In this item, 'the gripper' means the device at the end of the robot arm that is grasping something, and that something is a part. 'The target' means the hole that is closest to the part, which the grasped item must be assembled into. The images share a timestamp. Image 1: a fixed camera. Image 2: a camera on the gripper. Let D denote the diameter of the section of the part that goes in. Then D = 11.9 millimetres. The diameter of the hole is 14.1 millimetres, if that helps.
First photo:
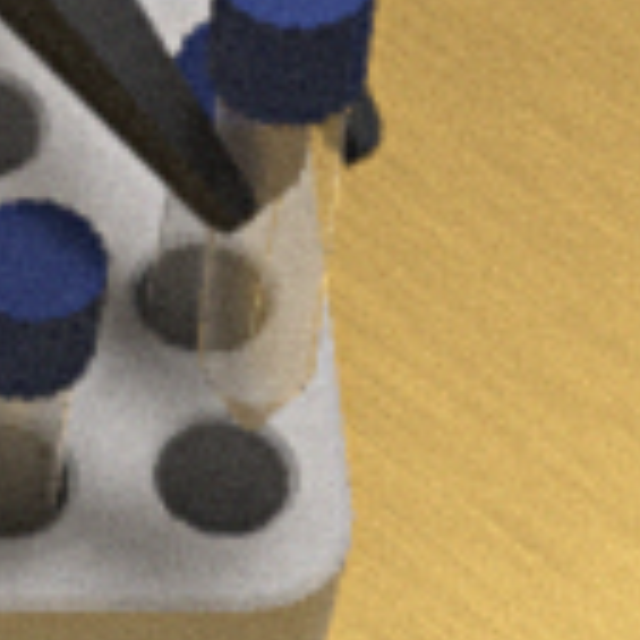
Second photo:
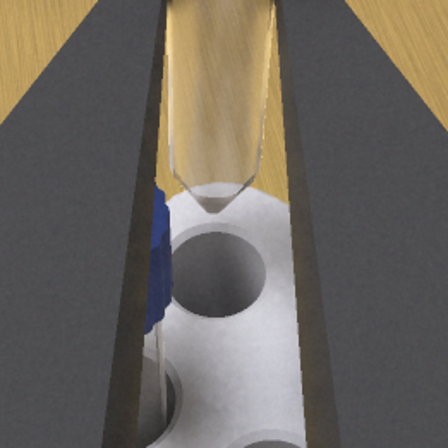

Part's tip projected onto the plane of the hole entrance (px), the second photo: [213, 258]
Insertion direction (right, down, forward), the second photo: [0.00, 0.74, 0.67]
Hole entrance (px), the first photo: [222, 473]
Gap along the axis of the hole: 12 mm
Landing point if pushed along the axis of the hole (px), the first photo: [236, 485]
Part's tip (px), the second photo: [213, 204]
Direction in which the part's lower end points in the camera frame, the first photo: [0.08, 0.57, 0.82]
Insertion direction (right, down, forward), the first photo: [0.02, 0.53, 0.85]
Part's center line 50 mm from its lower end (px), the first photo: [282, 104]
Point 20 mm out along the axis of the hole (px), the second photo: [215, 180]
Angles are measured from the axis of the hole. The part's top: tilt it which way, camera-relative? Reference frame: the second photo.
Away from the camera.
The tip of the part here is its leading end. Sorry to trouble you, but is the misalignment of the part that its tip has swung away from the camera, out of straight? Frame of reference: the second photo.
Yes
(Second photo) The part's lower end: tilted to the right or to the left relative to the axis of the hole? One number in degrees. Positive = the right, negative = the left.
-1
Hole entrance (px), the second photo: [215, 269]
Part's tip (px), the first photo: [250, 418]
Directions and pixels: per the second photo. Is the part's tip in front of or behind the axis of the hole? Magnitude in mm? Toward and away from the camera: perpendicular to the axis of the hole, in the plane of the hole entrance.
Behind, 2 mm
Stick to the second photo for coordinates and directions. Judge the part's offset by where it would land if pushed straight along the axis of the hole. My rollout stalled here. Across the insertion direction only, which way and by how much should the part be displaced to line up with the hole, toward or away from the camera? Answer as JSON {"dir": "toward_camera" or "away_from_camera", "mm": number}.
{"dir": "toward_camera", "mm": 2}
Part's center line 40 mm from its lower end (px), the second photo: [220, 4]
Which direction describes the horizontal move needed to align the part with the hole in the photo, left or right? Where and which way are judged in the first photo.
Left
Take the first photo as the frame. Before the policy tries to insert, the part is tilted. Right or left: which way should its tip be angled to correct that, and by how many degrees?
Left, 4 degrees
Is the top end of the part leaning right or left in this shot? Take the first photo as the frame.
Left.
